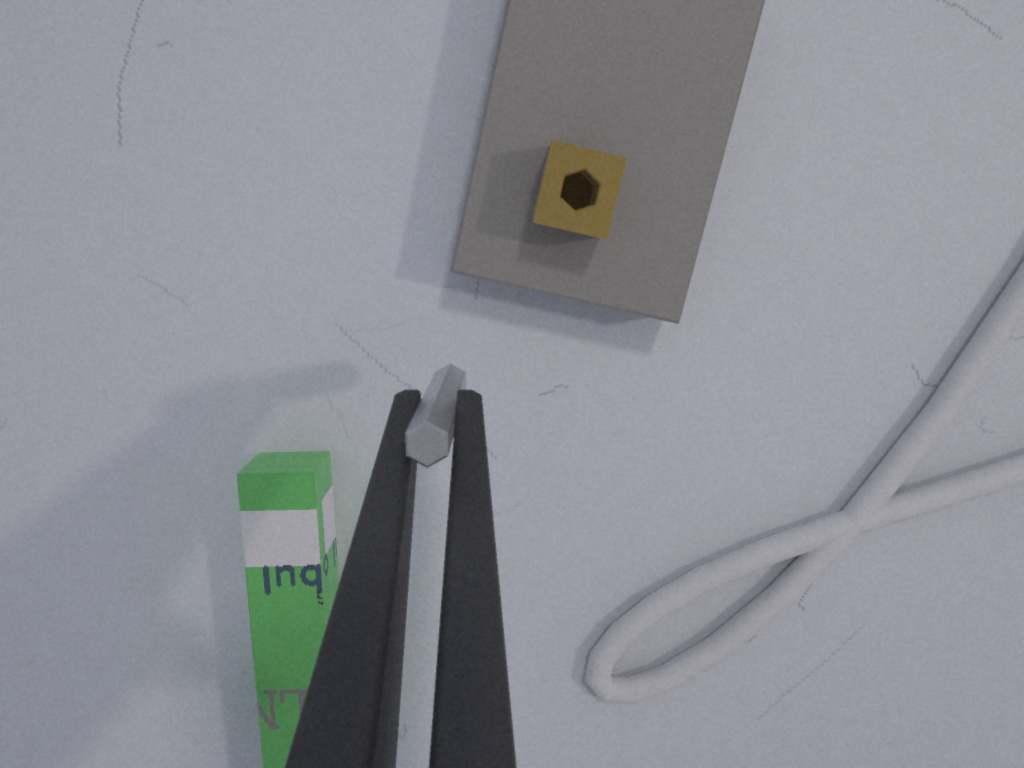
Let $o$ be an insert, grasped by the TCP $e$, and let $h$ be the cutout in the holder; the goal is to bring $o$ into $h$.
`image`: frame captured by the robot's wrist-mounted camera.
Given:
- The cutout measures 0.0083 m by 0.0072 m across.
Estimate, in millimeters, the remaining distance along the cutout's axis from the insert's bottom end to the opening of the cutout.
Hard to tell when looking along the axis: roughly 0 to 3 mm. A side view would settle it.

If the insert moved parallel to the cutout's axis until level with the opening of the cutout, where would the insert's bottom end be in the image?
(450, 380)

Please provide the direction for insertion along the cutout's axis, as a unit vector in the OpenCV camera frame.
[0.00, -0.20, 0.98]

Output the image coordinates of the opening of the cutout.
(579, 190)

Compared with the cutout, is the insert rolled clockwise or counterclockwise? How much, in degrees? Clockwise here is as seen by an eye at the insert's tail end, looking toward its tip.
13° counterclockwise

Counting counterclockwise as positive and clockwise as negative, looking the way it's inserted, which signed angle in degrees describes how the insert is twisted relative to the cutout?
13°

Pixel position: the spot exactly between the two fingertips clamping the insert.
(439, 396)

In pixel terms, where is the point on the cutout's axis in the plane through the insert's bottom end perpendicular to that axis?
(580, 190)

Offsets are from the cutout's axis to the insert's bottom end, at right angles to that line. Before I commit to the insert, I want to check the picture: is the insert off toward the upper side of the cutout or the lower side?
It's off toward the lower side in the picture.

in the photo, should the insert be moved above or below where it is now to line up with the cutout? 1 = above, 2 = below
1

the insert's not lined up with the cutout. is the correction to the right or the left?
to the right

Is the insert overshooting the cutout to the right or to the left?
left

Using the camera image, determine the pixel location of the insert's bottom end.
(450, 380)

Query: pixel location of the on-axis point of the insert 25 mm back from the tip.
(440, 406)
